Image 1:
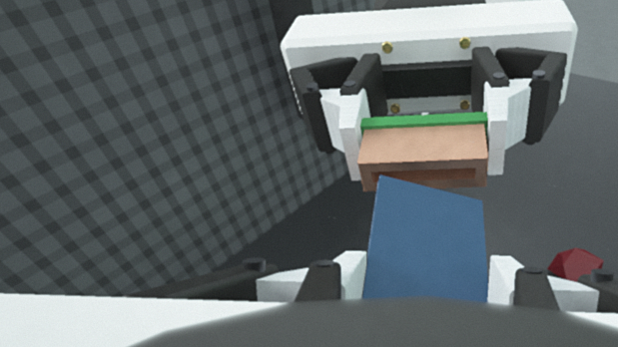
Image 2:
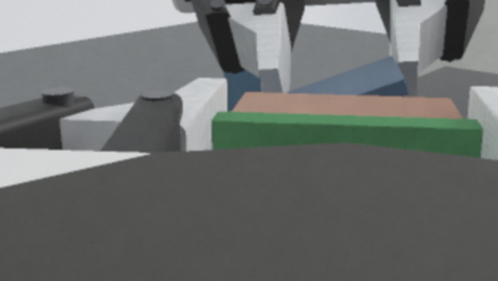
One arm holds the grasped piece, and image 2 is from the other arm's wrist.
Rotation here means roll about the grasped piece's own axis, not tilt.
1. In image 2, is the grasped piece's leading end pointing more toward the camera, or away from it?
toward

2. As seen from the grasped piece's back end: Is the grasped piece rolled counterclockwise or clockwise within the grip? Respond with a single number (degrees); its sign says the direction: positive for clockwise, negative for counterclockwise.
16.2
